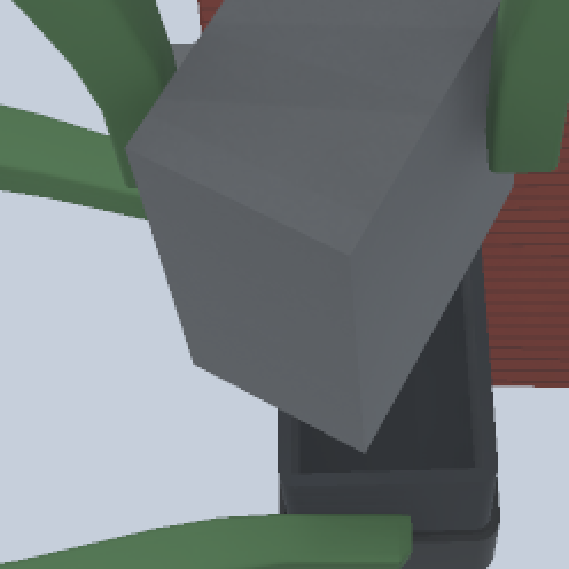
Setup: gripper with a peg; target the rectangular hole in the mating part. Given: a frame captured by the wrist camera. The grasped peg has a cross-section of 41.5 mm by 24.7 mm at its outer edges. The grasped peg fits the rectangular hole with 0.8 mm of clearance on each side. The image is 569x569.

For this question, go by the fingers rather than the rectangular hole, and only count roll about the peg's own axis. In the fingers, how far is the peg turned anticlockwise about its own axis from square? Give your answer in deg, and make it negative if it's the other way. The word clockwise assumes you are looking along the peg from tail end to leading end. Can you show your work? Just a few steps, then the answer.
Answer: Across its leading end, its midline runs from (273, 234) to (441, 315)
Square in the fingers, that would run from (261, 277) to (451, 270)
So it's rolled about 30° clockwise
Answer: -30

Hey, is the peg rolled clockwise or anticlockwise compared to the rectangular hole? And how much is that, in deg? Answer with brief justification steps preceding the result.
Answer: Across its leading end, its midline runs from (273, 234) to (441, 315)
Matched to the rectangular hole, that would run from (261, 277) to (451, 270)
So it's rolled about 30° clockwise
Answer: Clockwise, 30°

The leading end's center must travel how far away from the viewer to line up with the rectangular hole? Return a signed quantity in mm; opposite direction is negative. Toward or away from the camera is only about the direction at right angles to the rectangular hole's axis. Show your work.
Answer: Leading end at (356, 274), rectangular hole at (381, 324)
Gap along the axis ≈ 23.0 mm
Pushed straight in, it lands at (360, 341)
Its miss has a component of 15.7 px toward the viewer
Scale that way ≈ 6.53 px/mm
Offset = 15.7 / 6.53 = 2.4 mm
Answer: 2.4

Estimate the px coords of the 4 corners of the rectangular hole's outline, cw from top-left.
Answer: (287, 194), (464, 187), (484, 468), (291, 473)

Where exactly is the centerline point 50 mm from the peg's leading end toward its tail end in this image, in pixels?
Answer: (342, 76)

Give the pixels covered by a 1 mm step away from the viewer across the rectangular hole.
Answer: 6.5

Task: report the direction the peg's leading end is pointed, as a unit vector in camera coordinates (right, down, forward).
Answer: [0.08, 0.47, 0.88]
